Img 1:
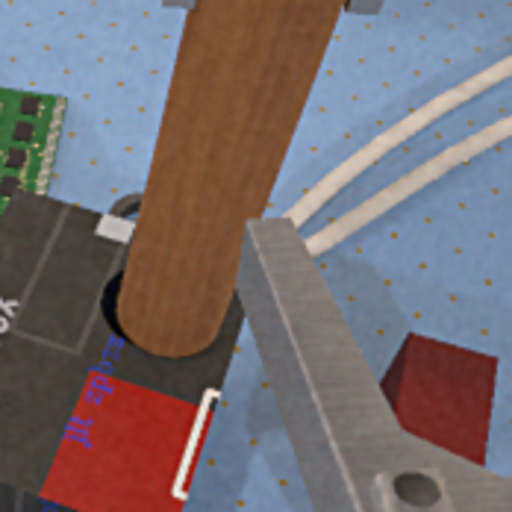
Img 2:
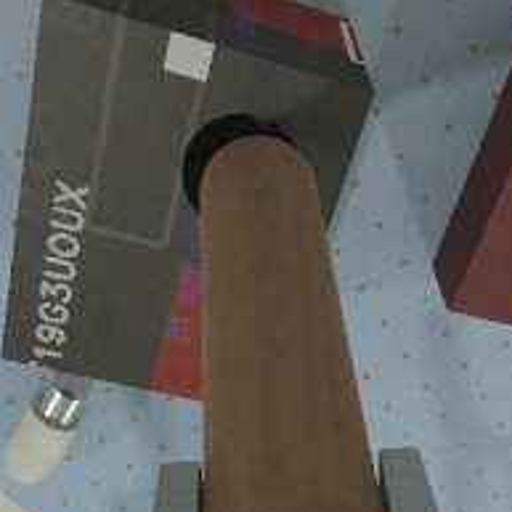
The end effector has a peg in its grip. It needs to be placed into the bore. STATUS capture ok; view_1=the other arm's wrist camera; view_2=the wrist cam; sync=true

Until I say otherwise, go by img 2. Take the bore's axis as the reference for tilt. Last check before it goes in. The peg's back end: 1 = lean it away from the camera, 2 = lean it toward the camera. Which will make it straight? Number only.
2
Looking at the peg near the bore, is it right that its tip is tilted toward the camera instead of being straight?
Yes
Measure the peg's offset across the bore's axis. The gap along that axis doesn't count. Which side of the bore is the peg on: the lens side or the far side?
the far side
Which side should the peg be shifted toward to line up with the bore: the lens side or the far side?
the lens side
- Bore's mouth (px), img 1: (153, 306)
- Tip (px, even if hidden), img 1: (167, 316)
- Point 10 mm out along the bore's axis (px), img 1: (159, 283)
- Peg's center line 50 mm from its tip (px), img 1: (205, 194)
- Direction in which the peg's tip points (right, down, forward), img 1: [-0.03, 0.54, 0.84]
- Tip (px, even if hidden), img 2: (258, 191)
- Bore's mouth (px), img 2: (242, 176)
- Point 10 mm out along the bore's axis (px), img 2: (243, 193)
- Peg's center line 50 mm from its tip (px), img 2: (270, 301)
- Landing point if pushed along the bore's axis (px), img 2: (258, 190)
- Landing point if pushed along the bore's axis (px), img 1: (167, 317)
